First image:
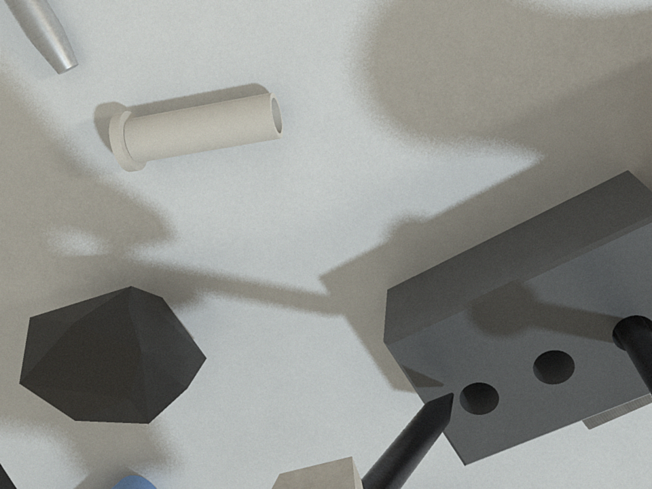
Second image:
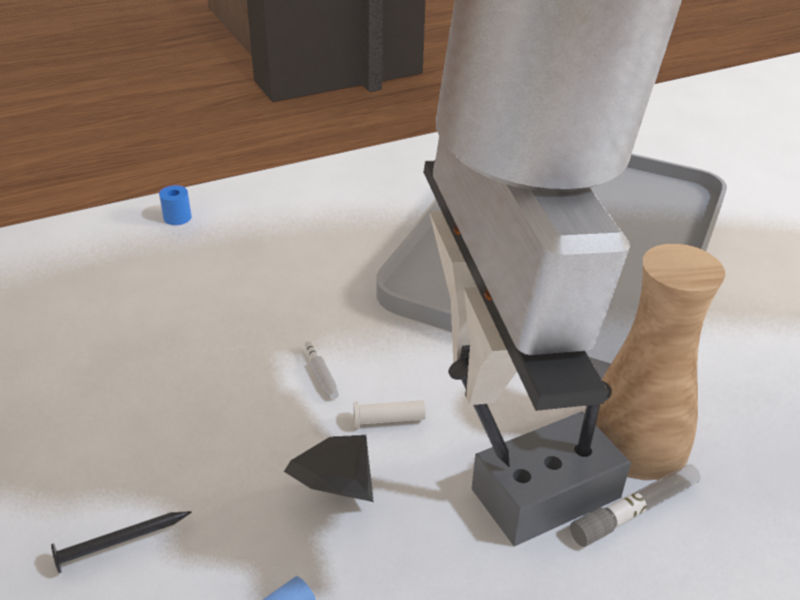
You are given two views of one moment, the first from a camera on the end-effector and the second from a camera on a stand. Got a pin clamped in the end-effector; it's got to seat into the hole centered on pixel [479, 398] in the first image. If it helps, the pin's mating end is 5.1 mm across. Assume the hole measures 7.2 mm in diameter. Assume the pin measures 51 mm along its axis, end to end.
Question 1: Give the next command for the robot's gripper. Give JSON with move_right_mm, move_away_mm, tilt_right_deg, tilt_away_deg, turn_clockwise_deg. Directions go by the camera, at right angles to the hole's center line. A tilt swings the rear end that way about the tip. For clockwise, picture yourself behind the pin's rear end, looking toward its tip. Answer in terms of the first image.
{"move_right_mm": 4.7, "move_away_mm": 3.2, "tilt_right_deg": 23, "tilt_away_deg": 9, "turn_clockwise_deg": 0}
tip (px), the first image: [452, 394]
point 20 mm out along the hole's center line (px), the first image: [491, 474]
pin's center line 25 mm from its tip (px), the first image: [392, 469]
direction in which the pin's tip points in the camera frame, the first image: [0.51, -0.26, 0.82]
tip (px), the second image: [508, 466]
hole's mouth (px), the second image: [522, 476]
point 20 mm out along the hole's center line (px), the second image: [527, 440]
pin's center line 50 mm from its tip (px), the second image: [464, 369]
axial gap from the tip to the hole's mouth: 2.5 mm
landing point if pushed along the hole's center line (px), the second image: [508, 470]
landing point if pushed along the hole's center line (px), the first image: [451, 386]
